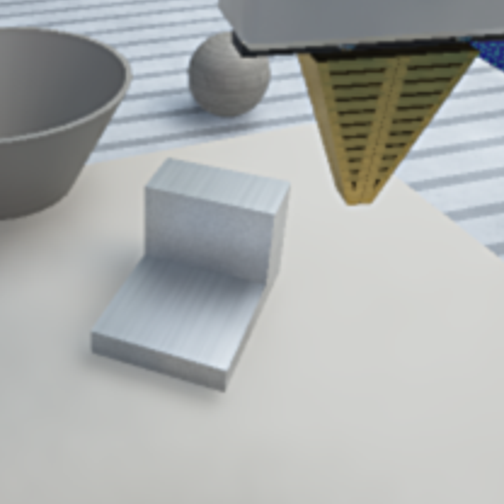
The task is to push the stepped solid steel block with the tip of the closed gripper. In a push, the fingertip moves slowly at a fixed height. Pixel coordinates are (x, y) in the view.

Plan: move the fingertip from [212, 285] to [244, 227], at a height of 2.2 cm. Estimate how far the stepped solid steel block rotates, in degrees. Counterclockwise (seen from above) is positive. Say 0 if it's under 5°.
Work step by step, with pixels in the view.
In the view, it goes mostly up.
The center of mass is at [203, 258]. Projected to the push's height, it's at [204, 252].
The push's line passes right of the center of mass.
Pushing up, right of the center of mass, turns it counterclockwise.
Answer: 32
